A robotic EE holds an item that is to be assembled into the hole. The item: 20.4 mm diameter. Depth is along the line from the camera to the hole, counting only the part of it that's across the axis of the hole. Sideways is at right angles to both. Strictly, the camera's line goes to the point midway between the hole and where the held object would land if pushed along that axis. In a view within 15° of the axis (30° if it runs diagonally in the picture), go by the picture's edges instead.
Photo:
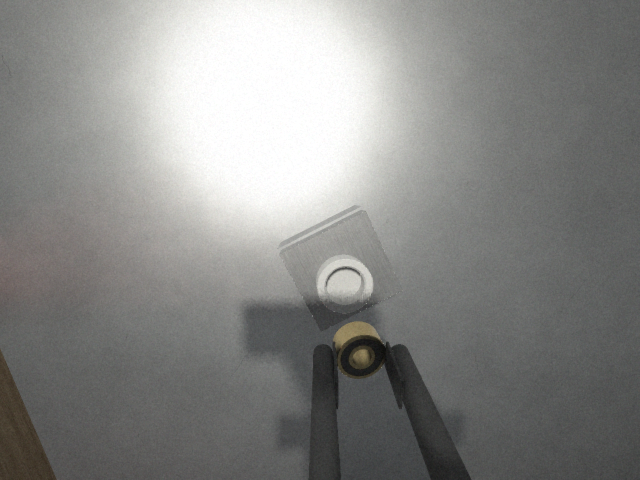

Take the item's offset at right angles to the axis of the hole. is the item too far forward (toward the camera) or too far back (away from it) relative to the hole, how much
too far back, 14.3 mm
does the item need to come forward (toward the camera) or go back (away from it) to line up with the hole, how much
forward, 14.3 mm
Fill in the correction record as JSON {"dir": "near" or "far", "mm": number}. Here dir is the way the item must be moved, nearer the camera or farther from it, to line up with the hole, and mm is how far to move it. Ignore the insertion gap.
{"dir": "near", "mm": 14.3}
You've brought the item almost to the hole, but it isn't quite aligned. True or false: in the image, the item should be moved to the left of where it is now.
False
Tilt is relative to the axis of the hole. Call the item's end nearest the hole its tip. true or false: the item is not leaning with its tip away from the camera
true
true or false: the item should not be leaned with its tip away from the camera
false
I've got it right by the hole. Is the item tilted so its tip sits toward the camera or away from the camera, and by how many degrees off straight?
Tip toward the camera, 7°
